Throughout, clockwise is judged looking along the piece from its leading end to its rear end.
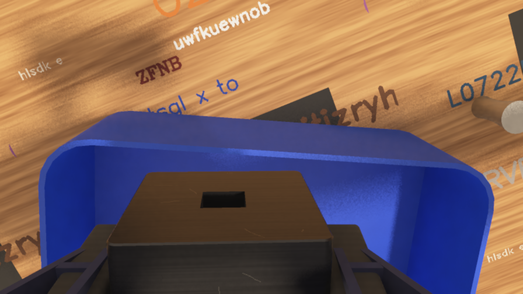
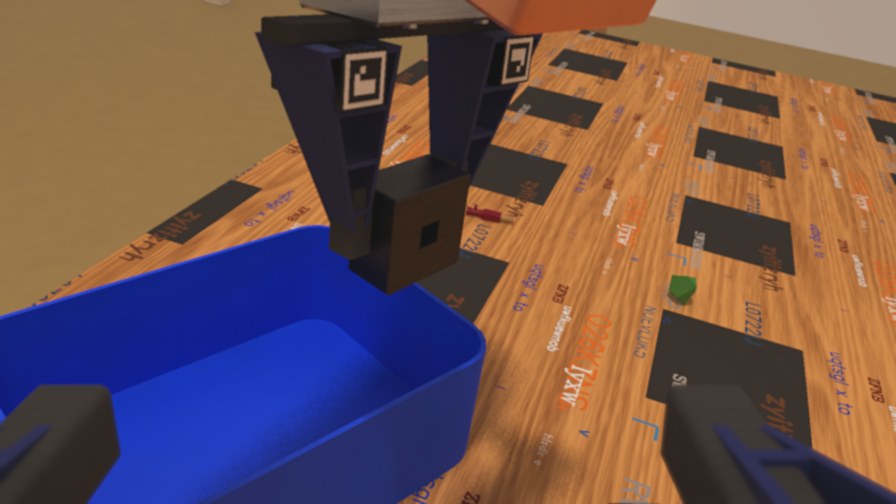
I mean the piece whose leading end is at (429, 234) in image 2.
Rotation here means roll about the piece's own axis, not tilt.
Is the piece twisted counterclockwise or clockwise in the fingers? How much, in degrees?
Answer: 4.1° counterclockwise
